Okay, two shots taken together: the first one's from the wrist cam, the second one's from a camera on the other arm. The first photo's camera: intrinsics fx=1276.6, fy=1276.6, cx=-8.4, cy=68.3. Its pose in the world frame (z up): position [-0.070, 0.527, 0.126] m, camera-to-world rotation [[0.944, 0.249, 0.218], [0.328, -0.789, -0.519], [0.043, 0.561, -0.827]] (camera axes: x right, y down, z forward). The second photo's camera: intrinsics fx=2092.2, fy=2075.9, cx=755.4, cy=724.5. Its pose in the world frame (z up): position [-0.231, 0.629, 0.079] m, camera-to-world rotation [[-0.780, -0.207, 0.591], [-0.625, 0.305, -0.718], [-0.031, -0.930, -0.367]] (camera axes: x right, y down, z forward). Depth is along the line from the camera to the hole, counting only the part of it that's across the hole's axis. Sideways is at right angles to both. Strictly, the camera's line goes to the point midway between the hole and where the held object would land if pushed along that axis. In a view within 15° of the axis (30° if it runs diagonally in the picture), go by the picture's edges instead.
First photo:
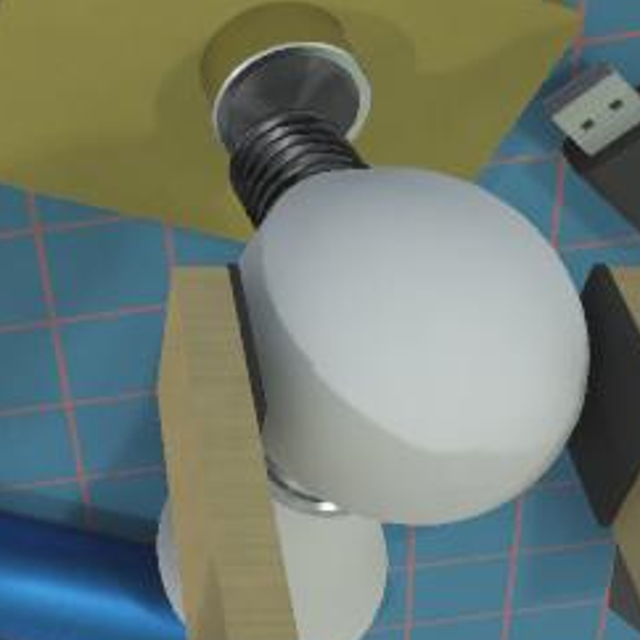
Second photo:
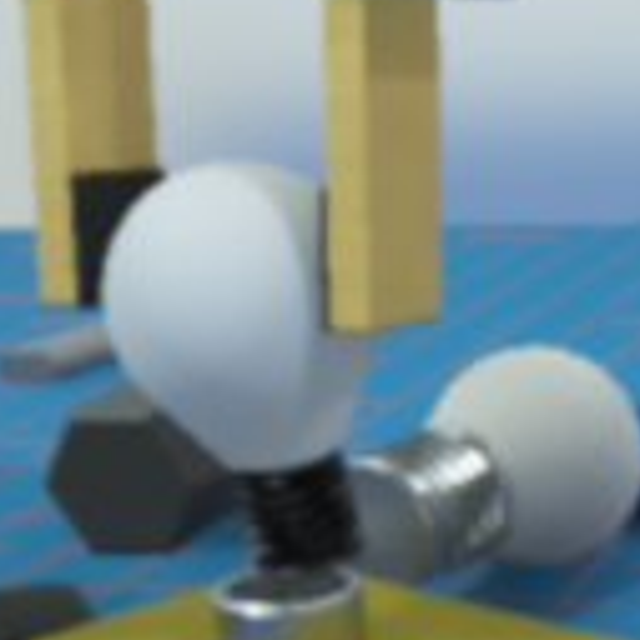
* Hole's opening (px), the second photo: [286, 585]
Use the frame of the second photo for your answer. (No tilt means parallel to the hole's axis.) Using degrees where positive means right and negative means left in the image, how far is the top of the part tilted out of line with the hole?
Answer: -7°
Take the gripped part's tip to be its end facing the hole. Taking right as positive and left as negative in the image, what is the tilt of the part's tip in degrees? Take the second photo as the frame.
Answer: 7°
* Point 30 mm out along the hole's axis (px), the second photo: [262, 384]
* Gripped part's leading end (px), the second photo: [311, 556]
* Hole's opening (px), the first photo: [293, 110]
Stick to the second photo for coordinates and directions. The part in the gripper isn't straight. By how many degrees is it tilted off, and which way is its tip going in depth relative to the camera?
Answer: 4°, tip away from the camera
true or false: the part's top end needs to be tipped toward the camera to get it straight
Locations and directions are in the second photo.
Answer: false
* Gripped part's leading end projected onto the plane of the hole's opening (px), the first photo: [282, 147]
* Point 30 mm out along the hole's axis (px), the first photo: [354, 262]
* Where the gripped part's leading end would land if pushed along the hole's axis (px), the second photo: [312, 573]
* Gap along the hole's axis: 3 mm
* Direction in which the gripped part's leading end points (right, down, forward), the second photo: [0.14, 0.88, 0.45]
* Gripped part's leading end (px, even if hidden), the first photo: [286, 159]
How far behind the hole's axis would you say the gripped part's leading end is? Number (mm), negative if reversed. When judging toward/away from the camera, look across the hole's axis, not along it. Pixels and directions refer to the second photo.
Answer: 5
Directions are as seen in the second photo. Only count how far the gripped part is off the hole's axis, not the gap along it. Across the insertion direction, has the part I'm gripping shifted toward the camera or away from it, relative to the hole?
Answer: It has shifted away from the camera.
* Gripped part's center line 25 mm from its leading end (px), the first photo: [351, 266]
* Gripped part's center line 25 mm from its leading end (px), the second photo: [270, 397]
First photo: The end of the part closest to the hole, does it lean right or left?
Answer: It leans left.
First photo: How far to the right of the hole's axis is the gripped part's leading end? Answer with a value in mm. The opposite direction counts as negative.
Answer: -3
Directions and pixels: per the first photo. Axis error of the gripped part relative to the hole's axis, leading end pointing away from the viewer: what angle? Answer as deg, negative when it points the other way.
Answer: 5
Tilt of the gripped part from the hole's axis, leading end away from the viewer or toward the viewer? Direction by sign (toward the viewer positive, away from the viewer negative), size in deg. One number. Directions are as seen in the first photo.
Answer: -5
